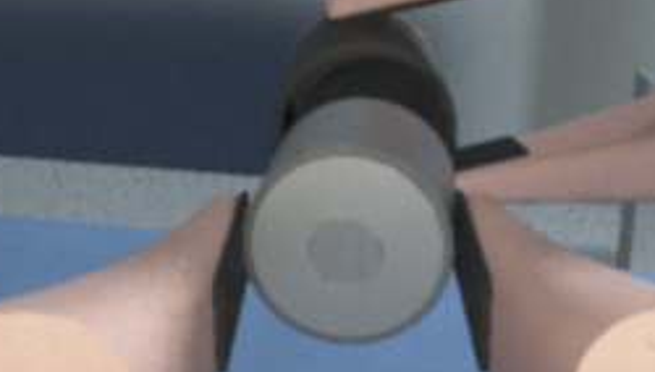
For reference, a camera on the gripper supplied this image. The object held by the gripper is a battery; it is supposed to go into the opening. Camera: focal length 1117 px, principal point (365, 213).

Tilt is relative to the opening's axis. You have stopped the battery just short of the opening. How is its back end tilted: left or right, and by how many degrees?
Left, 6°
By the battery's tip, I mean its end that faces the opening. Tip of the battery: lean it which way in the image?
Left
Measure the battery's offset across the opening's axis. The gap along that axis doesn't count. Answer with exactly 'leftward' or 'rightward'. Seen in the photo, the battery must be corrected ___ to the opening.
leftward
